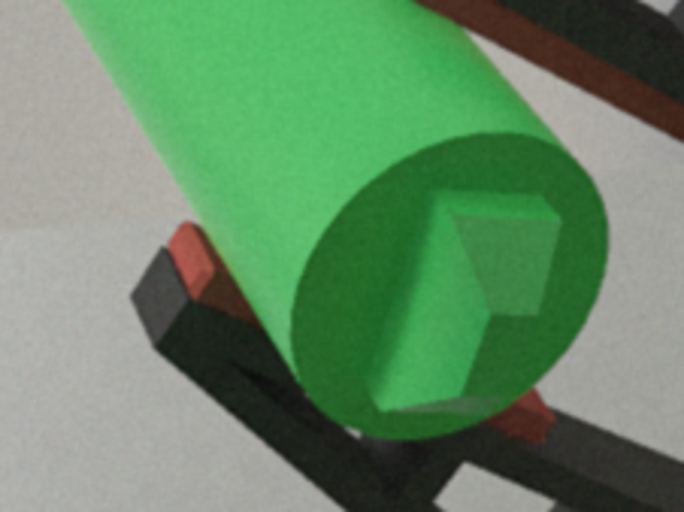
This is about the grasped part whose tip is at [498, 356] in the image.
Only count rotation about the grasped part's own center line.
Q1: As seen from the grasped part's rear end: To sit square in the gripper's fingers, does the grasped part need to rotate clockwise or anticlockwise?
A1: Anticlockwise
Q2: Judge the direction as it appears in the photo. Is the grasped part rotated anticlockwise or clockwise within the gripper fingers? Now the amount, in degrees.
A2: 18.5 degrees anticlockwise
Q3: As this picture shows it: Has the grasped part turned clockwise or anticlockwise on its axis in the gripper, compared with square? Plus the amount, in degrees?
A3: 18.5 degrees anticlockwise
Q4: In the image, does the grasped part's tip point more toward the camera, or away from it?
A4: Toward
